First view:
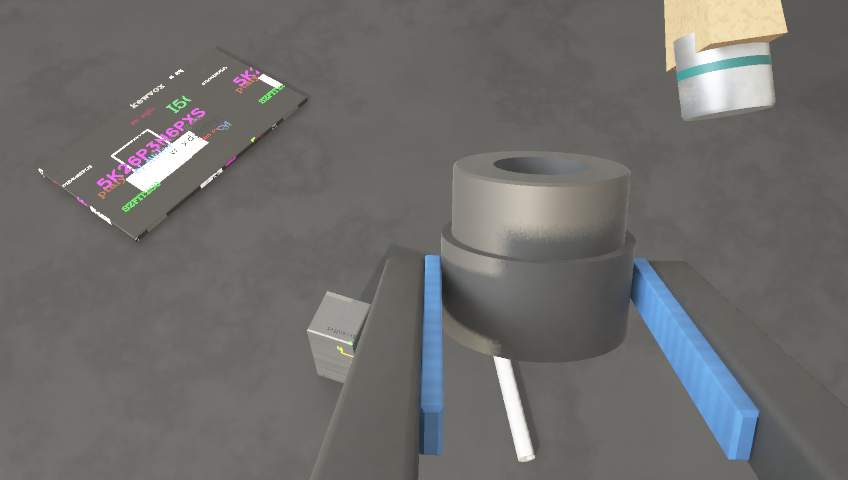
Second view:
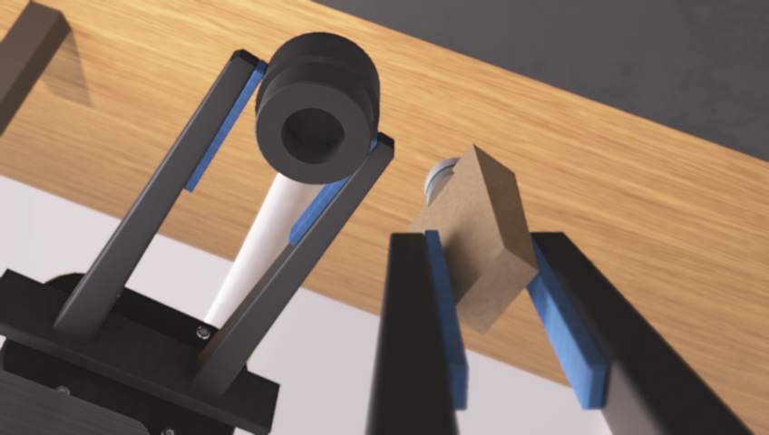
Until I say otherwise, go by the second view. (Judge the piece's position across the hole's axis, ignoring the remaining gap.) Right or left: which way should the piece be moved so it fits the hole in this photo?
left
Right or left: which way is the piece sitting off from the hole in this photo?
right
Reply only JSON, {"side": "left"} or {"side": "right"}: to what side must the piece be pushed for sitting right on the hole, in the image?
{"side": "left"}
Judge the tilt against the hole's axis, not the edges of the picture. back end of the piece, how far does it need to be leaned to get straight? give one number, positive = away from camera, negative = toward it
+16°
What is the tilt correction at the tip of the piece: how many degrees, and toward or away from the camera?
16° toward the camera
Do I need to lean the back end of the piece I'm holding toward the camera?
No.
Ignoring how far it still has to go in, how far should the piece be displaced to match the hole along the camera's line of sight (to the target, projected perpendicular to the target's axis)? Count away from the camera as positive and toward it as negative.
-8 mm
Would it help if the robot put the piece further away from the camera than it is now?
No
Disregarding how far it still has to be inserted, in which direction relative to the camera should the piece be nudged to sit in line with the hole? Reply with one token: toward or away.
toward
